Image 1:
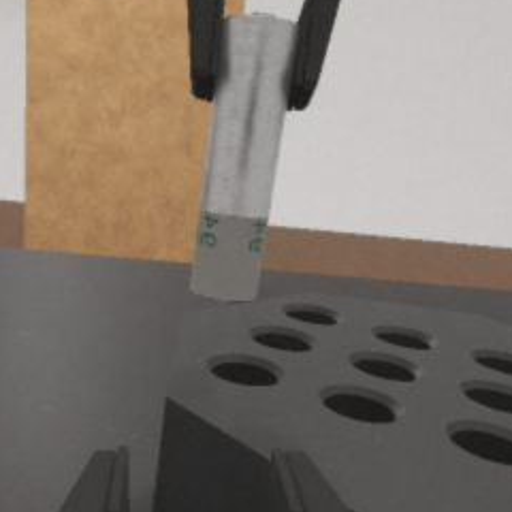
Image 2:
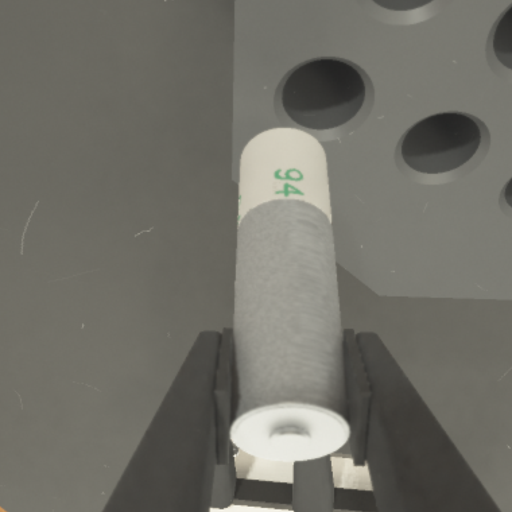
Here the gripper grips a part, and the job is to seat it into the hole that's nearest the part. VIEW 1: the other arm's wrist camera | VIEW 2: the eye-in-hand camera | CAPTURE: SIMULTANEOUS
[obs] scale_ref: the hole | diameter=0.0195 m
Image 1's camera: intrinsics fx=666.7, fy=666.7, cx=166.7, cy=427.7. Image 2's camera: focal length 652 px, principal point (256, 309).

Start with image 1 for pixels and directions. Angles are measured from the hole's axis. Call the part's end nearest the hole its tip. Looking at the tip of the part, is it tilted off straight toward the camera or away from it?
Toward

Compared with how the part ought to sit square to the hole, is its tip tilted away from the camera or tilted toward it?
Toward it

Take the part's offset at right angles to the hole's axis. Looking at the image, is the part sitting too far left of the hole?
Yes

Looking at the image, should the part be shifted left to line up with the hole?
No
